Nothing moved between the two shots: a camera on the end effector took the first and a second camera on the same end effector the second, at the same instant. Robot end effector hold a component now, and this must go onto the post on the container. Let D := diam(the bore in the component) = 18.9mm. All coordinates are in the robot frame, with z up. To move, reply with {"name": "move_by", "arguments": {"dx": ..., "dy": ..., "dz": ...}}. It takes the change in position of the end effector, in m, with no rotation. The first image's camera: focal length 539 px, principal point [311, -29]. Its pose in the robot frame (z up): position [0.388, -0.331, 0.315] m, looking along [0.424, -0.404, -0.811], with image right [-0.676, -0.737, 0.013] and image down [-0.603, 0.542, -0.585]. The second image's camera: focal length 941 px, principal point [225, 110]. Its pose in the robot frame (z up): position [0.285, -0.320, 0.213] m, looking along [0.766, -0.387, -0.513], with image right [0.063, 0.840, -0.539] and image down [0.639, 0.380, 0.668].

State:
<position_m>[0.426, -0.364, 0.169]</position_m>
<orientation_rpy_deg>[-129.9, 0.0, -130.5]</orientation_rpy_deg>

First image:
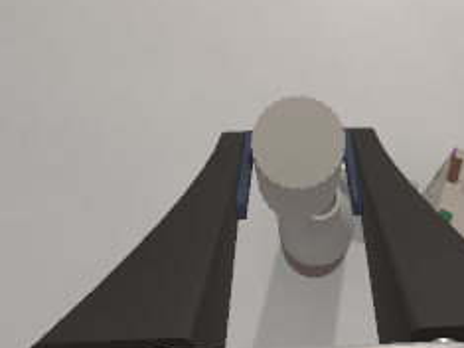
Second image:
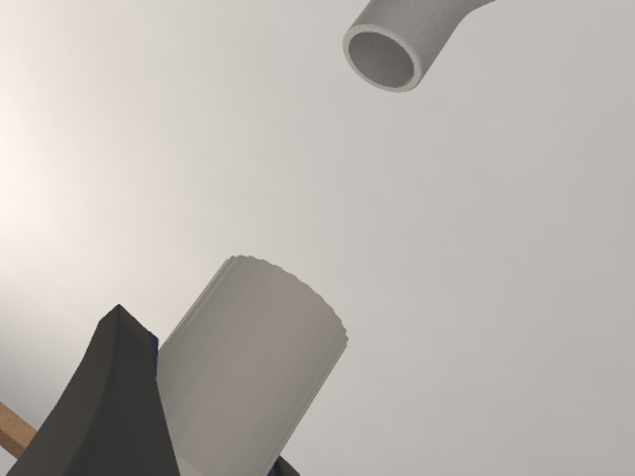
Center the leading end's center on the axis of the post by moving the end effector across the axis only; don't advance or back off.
{"name": "move_by", "arguments": {"dx": 0.001, "dy": -0.011, "dz": 0.000}}
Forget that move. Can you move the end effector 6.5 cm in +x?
{"name": "move_by", "arguments": {"dx": 0.065, "dy": 0.000, "dz": 0.000}}
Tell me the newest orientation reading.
[-129.9, 0.0, -130.5]
